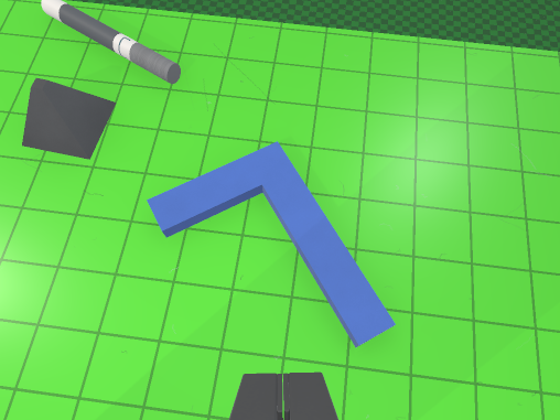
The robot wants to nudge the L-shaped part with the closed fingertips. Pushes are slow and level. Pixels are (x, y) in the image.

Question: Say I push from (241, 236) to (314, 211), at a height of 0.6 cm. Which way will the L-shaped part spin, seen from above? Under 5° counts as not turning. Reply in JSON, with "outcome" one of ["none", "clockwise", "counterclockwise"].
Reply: {"outcome": "none"}
